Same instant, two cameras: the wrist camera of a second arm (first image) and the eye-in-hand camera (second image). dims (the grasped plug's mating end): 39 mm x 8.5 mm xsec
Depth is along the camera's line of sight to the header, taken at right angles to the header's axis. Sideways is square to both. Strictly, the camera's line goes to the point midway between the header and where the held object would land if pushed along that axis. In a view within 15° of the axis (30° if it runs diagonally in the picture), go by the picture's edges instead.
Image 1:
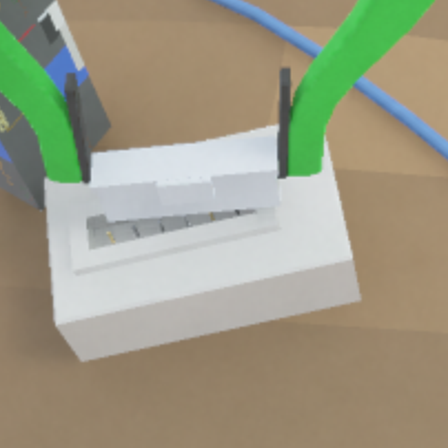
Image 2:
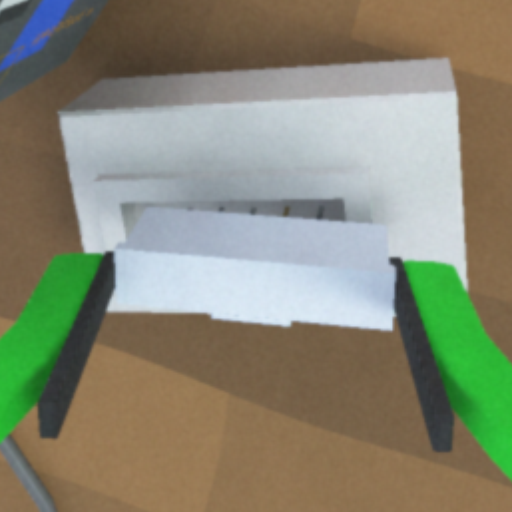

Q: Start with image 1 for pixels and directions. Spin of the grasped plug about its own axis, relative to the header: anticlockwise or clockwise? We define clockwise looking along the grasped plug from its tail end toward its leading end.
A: Clockwise
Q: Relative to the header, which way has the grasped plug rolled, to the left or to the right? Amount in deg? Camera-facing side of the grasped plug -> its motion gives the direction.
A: Left, 7 degrees
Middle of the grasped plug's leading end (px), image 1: (194, 198)
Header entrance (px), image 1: (169, 215)
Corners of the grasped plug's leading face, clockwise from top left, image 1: (110, 190), (279, 174), (281, 206), (108, 222)
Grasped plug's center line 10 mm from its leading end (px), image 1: (186, 173)
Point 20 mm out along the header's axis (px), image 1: (149, 167)
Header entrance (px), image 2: (230, 224)
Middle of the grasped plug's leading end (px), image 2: (264, 238)
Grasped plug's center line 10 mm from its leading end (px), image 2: (255, 270)
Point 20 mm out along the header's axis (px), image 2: (200, 289)
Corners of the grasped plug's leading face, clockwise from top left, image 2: (147, 205), (386, 224), (384, 272), (149, 252)
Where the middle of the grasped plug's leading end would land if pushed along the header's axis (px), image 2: (269, 224)
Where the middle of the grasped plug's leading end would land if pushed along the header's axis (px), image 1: (198, 209)
